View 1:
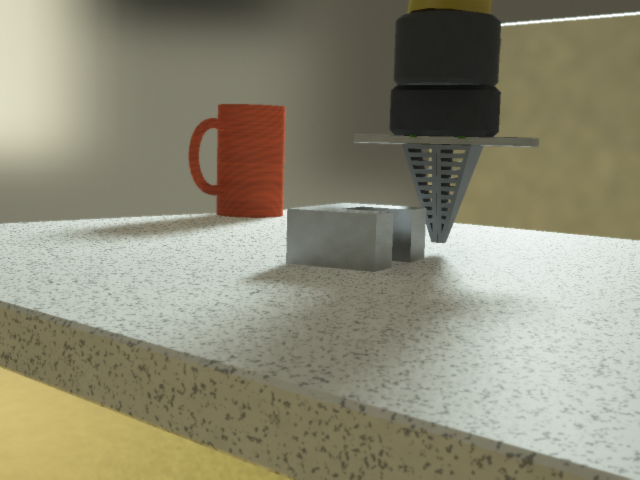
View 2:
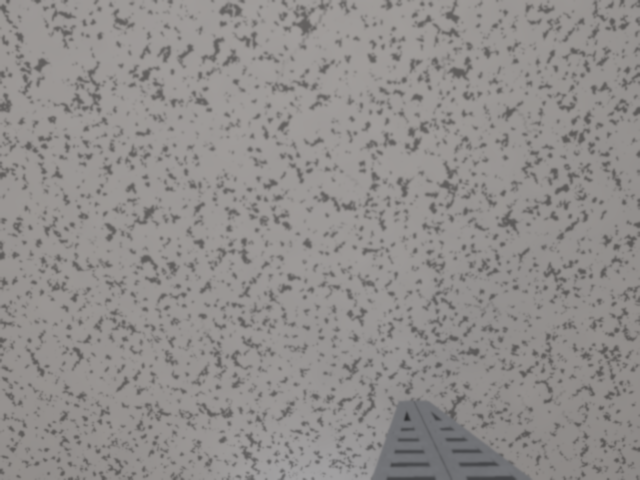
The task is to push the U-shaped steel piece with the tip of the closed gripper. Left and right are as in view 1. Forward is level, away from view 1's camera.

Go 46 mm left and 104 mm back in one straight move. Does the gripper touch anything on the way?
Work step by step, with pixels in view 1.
Path of the gripper's tip: (438, 242) to (383, 260)
Height above the table: 8 mm to 8 mm
After 28 mm, a finger hits the U-shaped steel piece at (412, 207).
Answer: Yes
